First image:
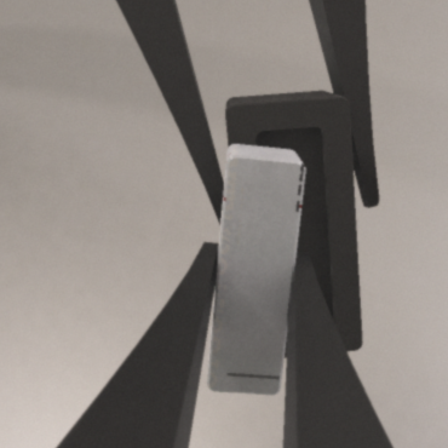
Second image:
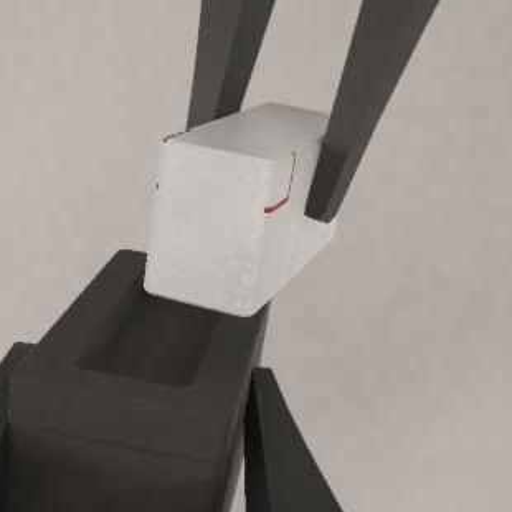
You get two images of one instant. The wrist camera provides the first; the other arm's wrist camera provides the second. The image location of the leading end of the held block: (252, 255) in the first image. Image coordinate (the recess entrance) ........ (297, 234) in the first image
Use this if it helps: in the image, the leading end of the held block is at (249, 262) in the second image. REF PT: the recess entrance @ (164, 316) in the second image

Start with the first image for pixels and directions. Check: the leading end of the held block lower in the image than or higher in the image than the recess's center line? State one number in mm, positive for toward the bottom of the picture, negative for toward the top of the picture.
2.5
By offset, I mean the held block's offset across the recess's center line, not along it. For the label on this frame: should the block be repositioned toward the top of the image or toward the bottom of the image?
Top
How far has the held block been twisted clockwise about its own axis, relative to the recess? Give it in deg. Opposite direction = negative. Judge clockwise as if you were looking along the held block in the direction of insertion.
11
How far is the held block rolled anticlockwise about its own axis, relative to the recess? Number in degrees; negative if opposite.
-11
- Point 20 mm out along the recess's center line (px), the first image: (305, 253)
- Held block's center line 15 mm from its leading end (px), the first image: (254, 273)
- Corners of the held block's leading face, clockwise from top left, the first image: (229, 145), (295, 152), (272, 358), (211, 353)
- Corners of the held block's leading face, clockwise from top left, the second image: (143, 292), (250, 220), (331, 238), (248, 318)
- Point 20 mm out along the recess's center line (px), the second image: (181, 192)
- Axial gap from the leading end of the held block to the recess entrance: 10.7 mm
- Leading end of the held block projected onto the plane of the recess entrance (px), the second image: (238, 326)
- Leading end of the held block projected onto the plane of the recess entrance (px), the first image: (250, 245)
